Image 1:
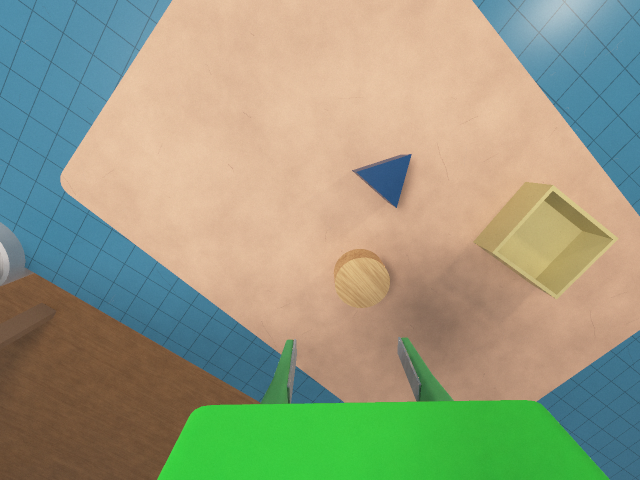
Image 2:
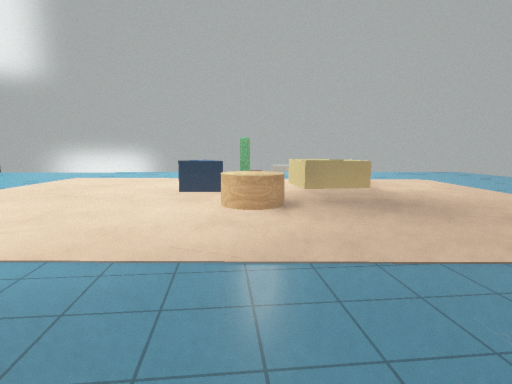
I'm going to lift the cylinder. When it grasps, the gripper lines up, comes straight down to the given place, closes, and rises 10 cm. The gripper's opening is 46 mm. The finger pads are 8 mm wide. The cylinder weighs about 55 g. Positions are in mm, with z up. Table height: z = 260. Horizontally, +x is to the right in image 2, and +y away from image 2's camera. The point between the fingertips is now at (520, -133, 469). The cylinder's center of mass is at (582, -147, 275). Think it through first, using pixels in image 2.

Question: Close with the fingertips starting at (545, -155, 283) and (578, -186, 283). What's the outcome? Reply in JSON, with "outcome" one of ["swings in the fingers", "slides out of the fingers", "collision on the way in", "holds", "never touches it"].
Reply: Open fingertips: (213, 181) and (247, 185)
Their height above the table: 23 mm
Way in: clear.
The fingers overlap it by 8 mm from their tips.
They meet a corner or a slope.
That's too steep for friction to hold.
Answer: {"outcome": "slides out of the fingers"}
